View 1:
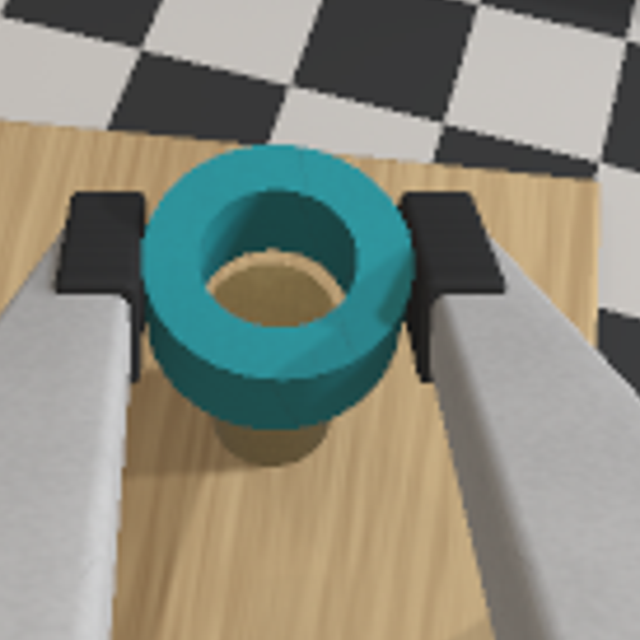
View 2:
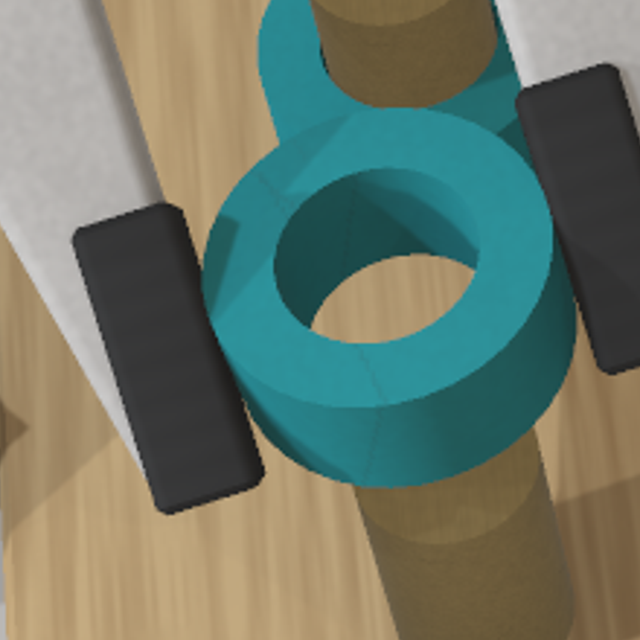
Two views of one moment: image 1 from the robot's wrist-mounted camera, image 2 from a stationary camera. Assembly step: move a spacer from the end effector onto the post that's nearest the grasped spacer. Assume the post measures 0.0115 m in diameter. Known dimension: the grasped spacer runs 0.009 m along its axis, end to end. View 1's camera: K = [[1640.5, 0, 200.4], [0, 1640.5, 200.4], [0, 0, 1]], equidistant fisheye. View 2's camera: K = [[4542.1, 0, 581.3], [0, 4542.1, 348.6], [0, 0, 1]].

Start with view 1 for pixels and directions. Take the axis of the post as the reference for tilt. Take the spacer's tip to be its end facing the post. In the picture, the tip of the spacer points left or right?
left
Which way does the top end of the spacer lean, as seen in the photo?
Right
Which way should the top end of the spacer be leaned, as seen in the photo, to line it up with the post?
Left
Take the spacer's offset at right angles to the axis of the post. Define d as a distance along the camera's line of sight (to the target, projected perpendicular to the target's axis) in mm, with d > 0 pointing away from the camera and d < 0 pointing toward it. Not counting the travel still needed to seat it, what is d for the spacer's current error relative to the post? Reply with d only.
-3.7
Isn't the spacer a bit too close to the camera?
Yes
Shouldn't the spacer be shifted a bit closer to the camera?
No
